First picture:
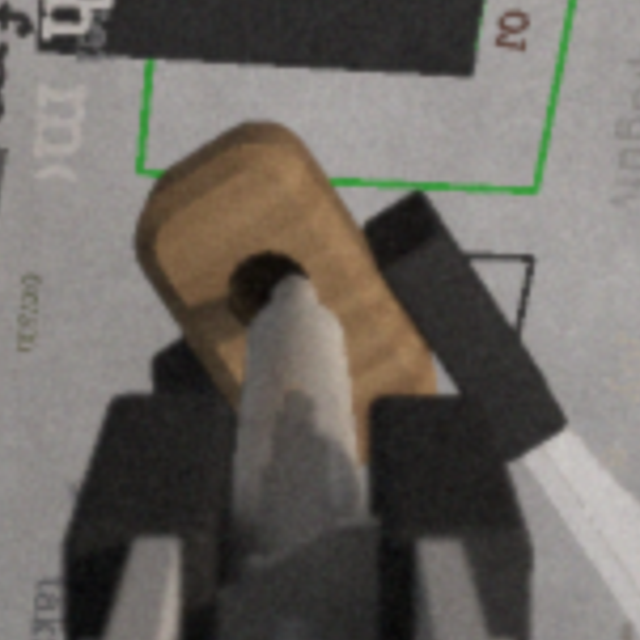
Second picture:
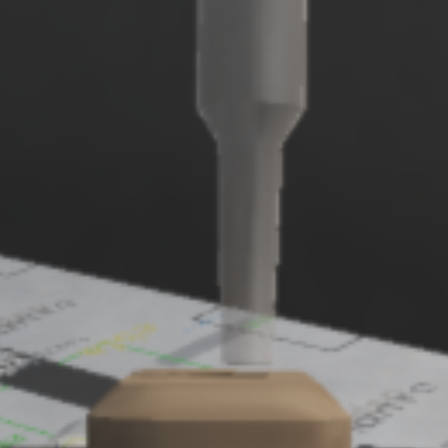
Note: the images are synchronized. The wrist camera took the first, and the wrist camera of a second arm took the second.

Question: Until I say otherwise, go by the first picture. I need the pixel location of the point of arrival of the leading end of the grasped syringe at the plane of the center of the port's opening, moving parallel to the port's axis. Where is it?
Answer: [294, 294]
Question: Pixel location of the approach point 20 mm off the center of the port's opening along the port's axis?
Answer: [266, 339]
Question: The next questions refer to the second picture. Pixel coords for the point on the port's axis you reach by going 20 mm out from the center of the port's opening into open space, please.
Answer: [222, 141]
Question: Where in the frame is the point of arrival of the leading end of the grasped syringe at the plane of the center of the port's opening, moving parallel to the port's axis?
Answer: [246, 375]
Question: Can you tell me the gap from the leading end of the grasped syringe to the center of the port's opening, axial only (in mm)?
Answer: 1.0
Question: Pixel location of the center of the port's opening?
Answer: [220, 375]
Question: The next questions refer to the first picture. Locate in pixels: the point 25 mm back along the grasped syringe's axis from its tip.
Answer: [295, 354]
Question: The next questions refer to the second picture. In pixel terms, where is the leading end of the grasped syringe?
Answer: [246, 364]
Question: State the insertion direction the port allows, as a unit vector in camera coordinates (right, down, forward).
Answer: [-0.01, 1.00, 0.00]
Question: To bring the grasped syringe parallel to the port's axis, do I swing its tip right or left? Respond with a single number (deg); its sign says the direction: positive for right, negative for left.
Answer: 0
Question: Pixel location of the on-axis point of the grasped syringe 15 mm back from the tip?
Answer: [249, 186]
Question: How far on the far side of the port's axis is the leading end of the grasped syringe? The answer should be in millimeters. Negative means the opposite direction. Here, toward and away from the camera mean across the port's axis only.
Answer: -1.5
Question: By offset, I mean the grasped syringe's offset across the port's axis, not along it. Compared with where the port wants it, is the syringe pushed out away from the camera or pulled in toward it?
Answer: Pulled in
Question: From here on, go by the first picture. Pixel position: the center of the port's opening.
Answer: [269, 293]
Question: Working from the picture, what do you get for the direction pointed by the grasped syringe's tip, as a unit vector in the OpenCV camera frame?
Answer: [-0.03, -0.19, 0.98]
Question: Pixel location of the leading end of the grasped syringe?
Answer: [294, 296]
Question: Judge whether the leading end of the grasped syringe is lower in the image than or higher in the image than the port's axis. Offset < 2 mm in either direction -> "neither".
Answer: neither
